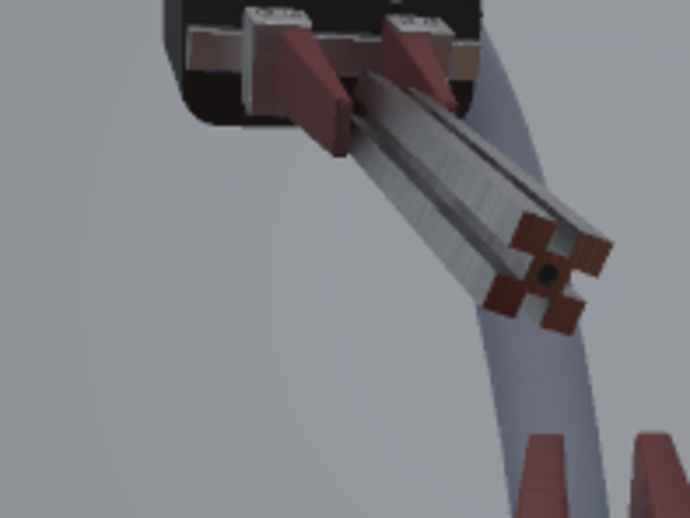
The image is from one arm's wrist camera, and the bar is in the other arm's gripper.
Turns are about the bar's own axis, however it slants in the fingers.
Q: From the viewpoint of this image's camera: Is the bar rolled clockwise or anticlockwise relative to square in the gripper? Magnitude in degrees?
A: clockwise, 19°

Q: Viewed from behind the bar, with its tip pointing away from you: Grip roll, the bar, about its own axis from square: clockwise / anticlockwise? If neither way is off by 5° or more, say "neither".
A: anticlockwise

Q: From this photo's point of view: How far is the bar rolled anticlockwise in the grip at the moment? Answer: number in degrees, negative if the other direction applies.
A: -19

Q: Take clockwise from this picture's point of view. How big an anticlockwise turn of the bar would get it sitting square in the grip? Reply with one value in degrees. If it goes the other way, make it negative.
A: 19
